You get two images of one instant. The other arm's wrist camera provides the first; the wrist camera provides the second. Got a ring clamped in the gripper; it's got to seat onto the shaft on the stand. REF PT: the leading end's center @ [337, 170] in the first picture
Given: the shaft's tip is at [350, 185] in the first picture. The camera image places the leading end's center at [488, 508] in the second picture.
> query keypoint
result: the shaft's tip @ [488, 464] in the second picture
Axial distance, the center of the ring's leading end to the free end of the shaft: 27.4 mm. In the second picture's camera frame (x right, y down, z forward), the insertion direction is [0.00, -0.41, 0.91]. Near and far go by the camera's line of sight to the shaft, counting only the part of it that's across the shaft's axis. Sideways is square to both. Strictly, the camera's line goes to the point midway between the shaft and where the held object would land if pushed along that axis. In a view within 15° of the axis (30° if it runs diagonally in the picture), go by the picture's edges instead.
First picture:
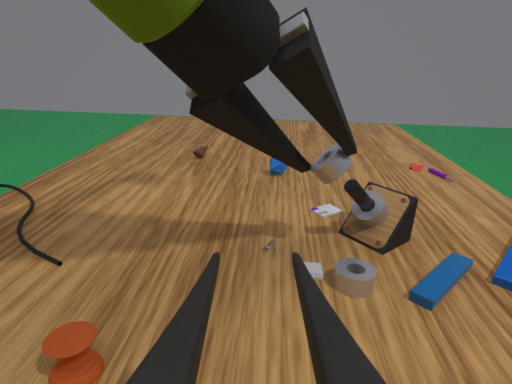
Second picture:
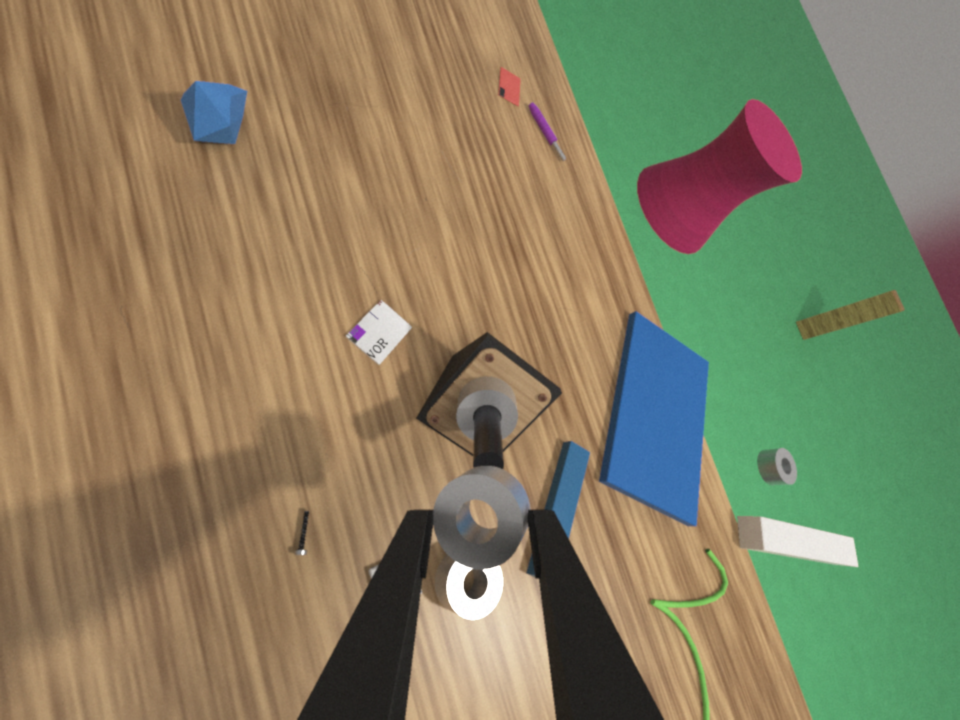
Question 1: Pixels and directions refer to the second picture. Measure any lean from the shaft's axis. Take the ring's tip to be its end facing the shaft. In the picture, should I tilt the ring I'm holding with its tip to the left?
Yes
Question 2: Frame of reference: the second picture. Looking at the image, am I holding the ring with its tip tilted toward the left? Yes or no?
No
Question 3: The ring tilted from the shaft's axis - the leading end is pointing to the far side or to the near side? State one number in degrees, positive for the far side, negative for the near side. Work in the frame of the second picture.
27
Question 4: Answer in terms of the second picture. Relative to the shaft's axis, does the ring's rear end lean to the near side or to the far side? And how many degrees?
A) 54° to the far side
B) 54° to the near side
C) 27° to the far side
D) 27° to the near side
D
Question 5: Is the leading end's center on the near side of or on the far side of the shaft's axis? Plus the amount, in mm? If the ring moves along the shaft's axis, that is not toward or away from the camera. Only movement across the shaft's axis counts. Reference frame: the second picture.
0.5 mm to the near side
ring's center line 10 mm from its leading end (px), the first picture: [329, 162]
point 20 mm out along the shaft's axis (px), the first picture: [341, 175]
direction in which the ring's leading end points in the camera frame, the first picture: [0.71, 0.67, 0.22]
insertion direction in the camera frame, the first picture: [0.58, 0.45, 0.68]
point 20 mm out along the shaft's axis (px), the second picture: [489, 496]
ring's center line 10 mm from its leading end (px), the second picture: [481, 516]
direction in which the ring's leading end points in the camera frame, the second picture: [0.27, 0.04, 0.96]
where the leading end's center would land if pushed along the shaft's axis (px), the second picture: [487, 463]
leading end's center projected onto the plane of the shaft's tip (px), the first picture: [350, 185]
